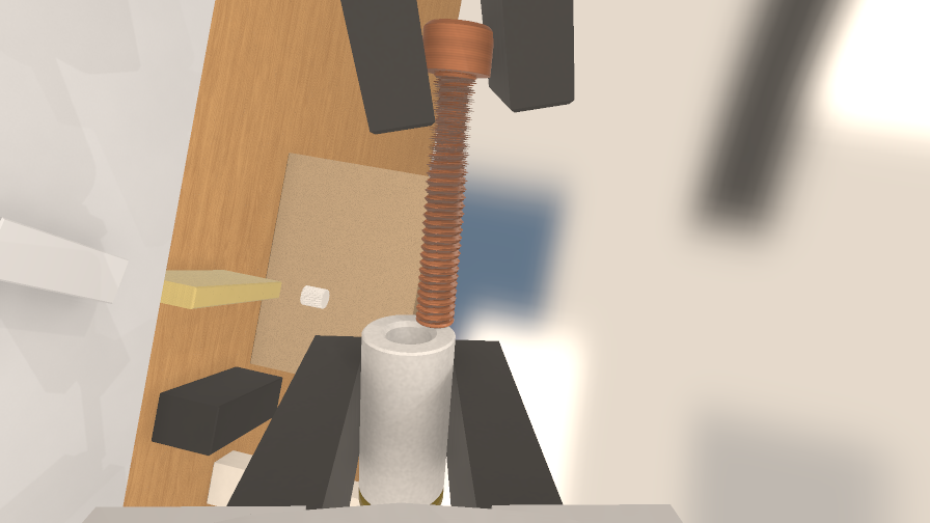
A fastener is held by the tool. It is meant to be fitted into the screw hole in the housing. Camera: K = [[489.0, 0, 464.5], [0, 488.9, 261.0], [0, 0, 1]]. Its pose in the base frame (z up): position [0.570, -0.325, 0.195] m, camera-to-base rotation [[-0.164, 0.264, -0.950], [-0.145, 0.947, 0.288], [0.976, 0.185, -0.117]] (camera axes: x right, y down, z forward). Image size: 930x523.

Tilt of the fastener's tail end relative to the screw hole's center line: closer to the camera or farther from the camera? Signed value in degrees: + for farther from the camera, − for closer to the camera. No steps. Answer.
0
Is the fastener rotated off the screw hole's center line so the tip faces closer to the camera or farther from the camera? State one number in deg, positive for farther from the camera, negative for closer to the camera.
0
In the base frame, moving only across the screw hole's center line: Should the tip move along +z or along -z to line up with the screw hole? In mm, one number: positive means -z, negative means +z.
3.6
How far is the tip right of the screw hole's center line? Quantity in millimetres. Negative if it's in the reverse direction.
4.9
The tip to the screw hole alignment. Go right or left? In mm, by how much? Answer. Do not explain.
Left, 4.9 mm
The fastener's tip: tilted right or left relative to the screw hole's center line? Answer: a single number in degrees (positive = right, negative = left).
-1
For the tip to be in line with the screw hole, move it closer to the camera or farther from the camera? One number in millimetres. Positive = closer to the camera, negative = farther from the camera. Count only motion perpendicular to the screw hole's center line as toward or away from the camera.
5.3
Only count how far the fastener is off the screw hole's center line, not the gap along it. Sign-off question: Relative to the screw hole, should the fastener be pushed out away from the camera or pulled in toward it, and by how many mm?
In toward the camera, 5.3 mm
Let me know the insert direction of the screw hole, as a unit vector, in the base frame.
[0.00, 1.00, 0.07]
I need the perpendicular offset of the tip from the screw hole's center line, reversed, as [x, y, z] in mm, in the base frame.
[6.3, 0.2, -3.6]
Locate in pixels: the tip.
[434, 321]
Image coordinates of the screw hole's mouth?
[409, 332]
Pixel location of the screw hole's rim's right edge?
[432, 333]
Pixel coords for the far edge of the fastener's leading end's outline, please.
[434, 313]
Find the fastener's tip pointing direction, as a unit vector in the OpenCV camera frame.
[-0.09, 0.96, 0.27]
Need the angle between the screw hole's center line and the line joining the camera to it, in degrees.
65 degrees
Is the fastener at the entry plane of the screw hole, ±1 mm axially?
Yes
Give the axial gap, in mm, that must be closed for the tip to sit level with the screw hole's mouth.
0.2 mm
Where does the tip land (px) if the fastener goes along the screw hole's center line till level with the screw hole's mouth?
[434, 322]
